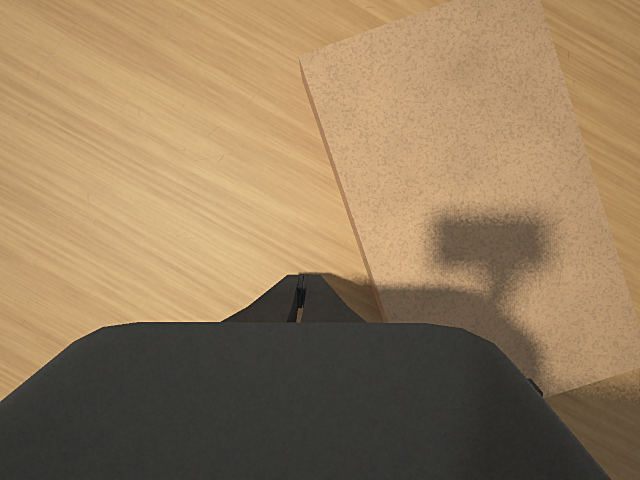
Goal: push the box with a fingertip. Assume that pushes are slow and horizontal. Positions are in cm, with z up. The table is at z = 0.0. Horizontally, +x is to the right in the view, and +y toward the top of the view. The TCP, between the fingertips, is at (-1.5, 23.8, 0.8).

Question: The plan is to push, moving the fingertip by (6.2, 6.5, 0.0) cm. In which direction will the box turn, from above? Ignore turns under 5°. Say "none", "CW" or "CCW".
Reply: CW

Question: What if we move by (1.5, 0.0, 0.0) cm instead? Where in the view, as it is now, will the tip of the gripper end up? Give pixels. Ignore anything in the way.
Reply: (334, 283)
